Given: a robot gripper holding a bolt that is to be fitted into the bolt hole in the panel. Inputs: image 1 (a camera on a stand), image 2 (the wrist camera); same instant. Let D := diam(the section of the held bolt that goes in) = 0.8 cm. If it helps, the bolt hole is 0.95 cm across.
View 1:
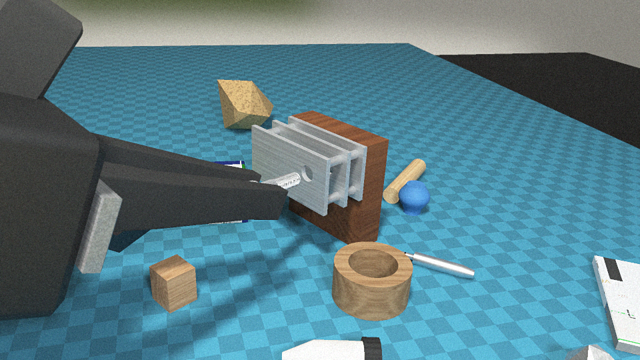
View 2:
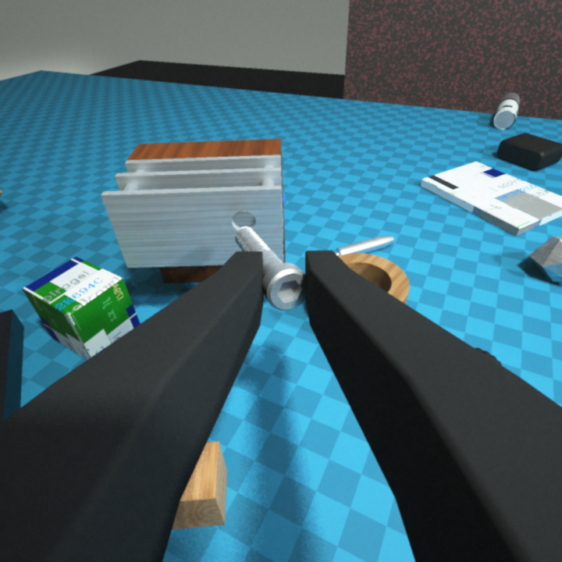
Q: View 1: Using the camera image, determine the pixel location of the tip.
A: (294, 179)
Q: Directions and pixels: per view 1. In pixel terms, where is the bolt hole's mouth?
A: (307, 173)
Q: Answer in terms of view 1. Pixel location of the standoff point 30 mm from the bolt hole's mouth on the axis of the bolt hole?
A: (264, 188)
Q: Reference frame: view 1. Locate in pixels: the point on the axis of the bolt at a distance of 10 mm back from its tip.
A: (285, 182)
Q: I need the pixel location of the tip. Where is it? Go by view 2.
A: (244, 236)
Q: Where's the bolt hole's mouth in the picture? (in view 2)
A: (243, 221)
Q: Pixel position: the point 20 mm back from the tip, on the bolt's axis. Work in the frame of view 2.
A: (260, 255)
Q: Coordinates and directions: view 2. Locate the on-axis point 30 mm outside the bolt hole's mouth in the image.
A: (237, 269)
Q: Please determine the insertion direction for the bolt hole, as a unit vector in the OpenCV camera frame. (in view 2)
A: [0.00, -0.64, 0.77]
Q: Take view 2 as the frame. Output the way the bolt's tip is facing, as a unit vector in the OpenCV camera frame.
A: [-0.33, -0.41, 0.85]
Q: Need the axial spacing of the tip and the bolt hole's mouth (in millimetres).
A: 10.3
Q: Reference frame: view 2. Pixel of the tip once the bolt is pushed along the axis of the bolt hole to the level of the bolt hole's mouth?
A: (246, 221)
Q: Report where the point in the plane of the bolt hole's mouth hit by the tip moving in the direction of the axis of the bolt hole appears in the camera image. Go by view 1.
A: (308, 174)
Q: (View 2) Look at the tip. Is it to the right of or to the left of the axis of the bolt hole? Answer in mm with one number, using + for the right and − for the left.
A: 1.1
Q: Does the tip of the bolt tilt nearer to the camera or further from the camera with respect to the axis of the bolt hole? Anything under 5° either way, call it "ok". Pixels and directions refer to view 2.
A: Further
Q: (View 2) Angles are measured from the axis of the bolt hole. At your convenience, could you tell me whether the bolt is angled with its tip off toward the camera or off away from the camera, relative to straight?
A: Away
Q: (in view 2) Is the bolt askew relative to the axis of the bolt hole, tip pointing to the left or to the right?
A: Left
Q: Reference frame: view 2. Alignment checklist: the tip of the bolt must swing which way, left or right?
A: right
